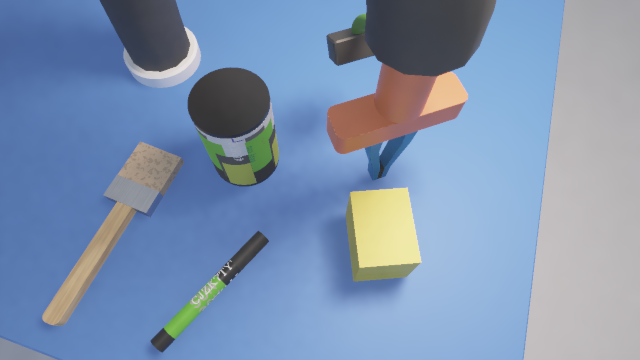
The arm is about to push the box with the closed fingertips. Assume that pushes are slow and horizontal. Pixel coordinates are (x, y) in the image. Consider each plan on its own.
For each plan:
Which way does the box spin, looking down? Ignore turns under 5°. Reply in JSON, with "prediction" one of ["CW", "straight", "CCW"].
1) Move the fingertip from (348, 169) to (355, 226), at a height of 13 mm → {"prediction": "CCW"}
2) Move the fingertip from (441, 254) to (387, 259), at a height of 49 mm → {"prediction": "CW"}
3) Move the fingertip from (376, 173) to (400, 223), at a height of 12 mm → {"prediction": "CW"}
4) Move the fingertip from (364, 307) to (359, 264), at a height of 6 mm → {"prediction": "CW"}
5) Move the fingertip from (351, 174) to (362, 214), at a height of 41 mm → {"prediction": "CCW"}
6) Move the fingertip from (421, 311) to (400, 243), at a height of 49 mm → {"prediction": "CCW"}
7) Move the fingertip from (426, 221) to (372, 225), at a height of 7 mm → {"prediction": "CCW"}
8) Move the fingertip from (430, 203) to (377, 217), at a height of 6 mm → {"prediction": "CCW"}
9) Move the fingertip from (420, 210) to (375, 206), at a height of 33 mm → {"prediction": "CCW"}
